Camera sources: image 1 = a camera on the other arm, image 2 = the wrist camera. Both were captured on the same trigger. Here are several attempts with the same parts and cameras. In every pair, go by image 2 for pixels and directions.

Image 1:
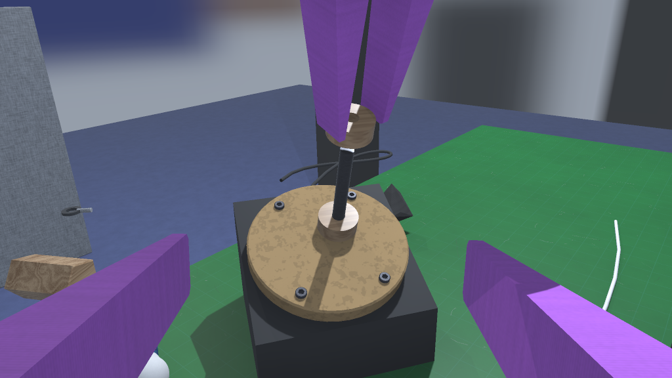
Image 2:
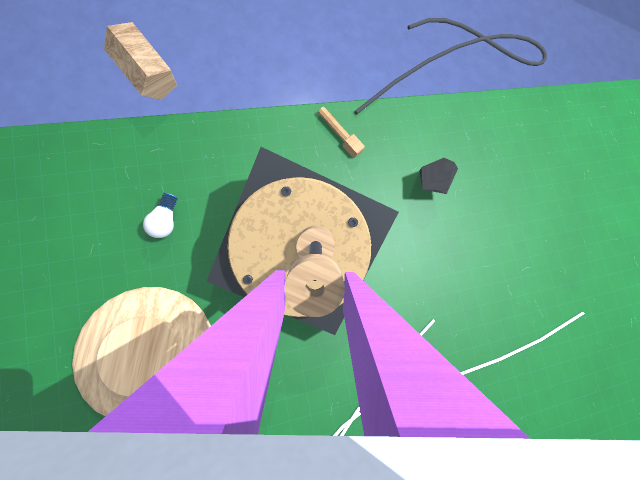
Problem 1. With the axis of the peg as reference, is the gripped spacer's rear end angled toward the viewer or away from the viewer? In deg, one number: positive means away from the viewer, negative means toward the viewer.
0
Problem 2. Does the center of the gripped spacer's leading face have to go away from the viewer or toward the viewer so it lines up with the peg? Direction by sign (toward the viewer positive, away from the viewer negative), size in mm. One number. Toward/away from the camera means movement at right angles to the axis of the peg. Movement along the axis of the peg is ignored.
0.0
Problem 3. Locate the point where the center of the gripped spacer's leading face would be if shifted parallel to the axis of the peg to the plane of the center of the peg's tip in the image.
[315, 273]
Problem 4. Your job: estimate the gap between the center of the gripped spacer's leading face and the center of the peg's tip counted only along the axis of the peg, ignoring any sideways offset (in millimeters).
10.0 mm

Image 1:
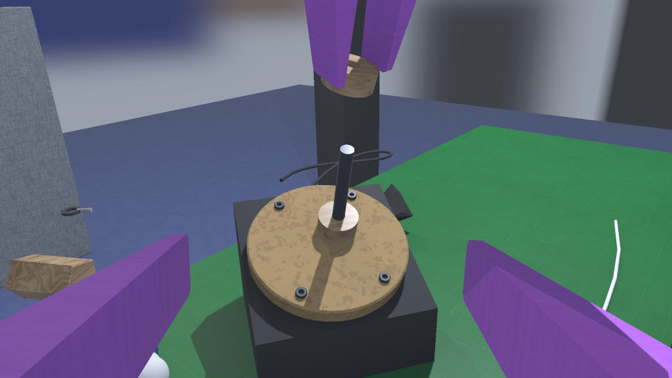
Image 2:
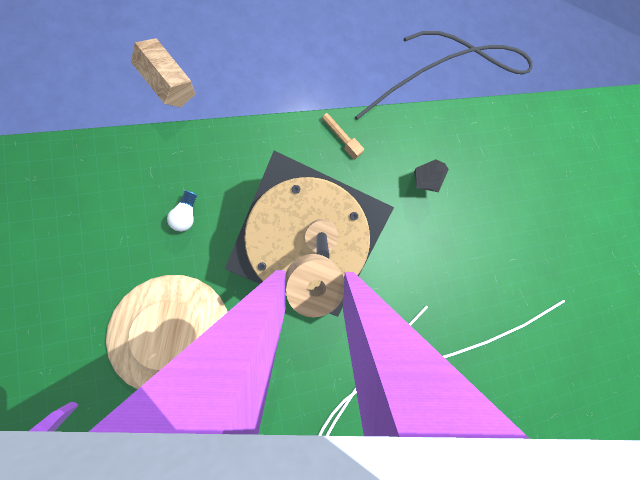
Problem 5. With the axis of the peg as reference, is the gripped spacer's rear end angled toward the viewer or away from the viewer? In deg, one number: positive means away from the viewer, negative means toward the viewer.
-1
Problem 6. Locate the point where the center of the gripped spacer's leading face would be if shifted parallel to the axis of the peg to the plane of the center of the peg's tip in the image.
[313, 256]
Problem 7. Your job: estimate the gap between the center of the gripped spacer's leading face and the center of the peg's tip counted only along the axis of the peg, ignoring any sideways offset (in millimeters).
39.8 mm

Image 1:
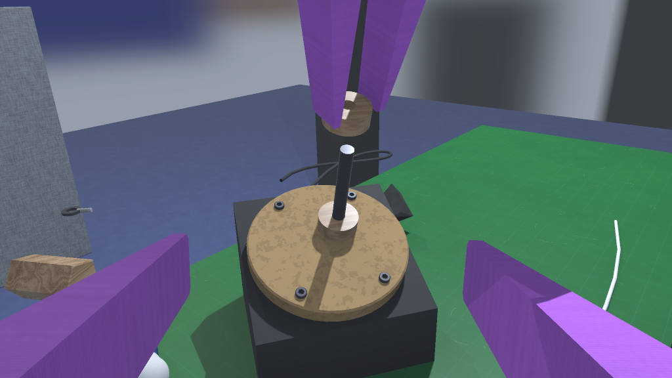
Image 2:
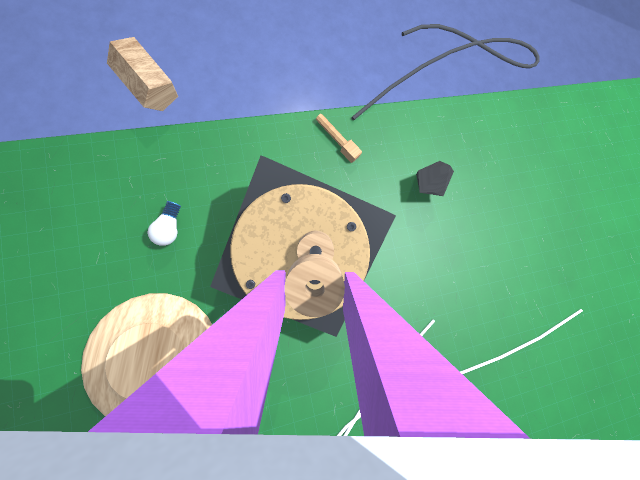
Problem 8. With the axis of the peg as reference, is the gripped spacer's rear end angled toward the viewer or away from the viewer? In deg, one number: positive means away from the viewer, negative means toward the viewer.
0
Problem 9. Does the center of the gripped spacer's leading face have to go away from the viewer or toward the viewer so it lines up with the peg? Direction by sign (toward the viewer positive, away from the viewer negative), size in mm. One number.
-3.6
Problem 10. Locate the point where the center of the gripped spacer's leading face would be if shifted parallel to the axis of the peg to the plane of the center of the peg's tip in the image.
[315, 270]
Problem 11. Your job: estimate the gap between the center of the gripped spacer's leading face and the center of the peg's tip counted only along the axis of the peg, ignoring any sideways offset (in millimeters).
15.1 mm

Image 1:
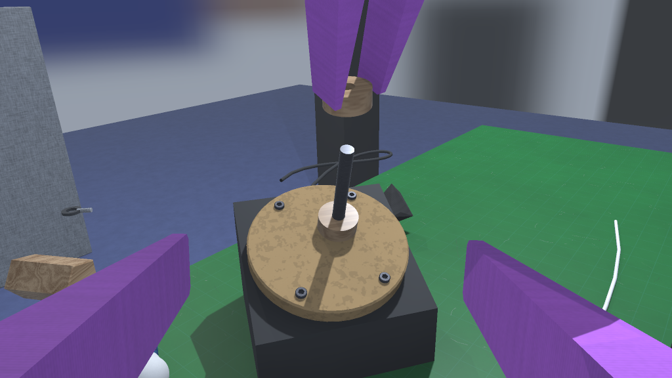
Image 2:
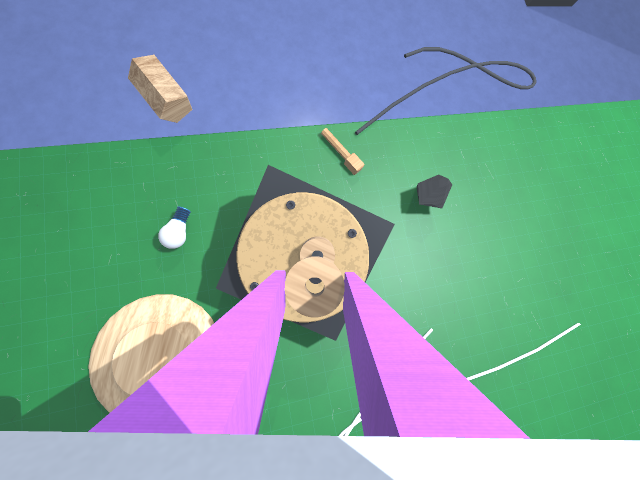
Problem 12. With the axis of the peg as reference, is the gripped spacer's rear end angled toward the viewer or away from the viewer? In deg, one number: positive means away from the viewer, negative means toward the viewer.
-11
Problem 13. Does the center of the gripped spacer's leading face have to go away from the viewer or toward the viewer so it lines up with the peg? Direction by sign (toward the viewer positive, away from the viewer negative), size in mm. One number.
-3.9
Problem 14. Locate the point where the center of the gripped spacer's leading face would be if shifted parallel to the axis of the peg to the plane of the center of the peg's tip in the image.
[316, 269]
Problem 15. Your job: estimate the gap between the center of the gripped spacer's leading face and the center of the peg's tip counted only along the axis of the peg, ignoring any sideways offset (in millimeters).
24.3 mm

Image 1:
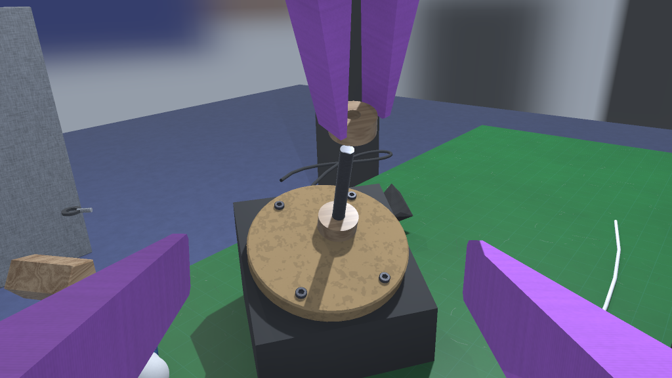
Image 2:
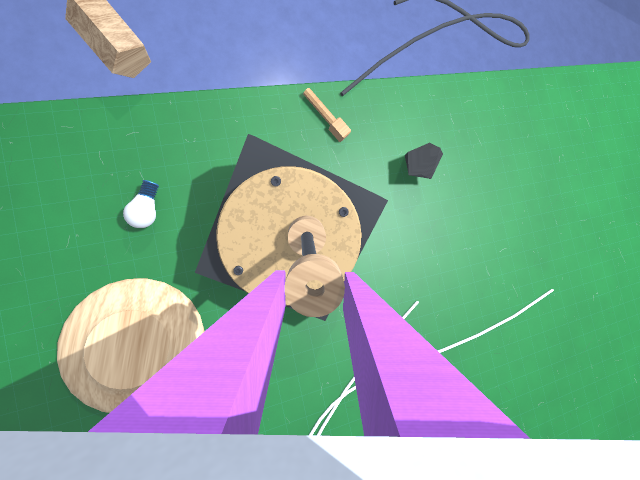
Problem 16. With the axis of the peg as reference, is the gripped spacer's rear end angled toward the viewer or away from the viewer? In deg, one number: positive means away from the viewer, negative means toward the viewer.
-5
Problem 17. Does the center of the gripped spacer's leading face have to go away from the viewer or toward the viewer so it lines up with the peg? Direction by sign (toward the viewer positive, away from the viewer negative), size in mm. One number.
1.1
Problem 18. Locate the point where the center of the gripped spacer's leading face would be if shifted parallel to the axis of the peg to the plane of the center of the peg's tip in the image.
[313, 270]
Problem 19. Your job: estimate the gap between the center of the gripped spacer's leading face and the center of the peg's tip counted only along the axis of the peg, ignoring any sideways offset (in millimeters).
11.7 mm
